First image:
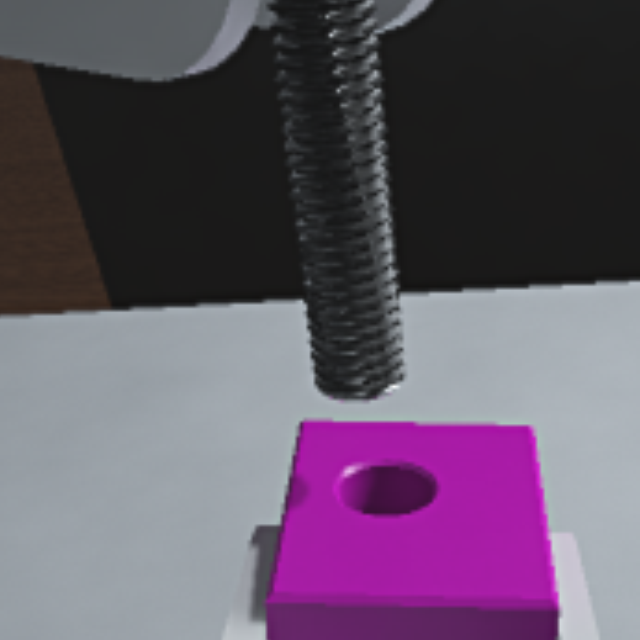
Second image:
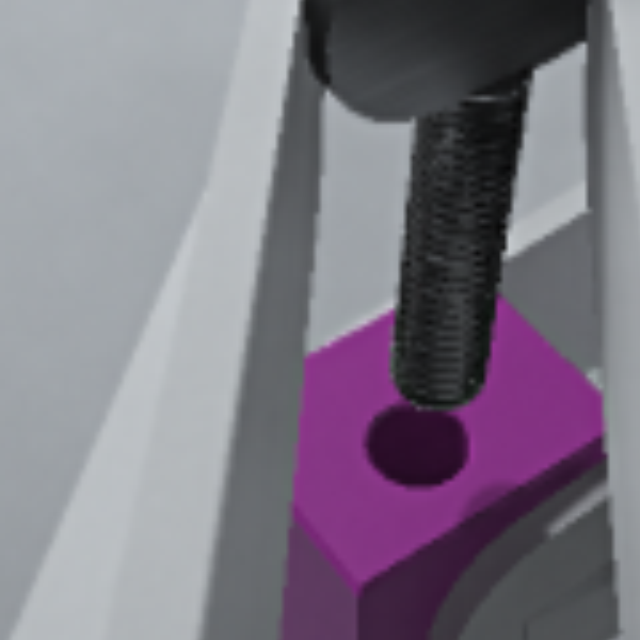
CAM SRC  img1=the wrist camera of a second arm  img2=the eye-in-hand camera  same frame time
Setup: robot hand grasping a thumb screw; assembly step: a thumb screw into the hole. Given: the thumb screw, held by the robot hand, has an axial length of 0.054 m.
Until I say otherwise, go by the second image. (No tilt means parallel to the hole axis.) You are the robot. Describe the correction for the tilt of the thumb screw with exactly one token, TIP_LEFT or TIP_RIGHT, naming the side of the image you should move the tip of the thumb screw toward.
TIP_RIGHT
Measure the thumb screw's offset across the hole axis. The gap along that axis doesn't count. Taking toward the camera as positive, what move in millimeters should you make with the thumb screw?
-1.9 mm
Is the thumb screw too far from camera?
No
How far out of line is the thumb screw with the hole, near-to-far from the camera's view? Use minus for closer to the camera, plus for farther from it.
-1.9 mm
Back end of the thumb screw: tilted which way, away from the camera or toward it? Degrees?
Toward the camera, 3.4°
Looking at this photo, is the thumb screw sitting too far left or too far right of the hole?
It's sitting too far right.
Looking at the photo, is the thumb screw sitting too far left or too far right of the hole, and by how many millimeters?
Too far right, 1.3 mm
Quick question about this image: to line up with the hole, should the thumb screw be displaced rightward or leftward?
It should be displaced leftward.
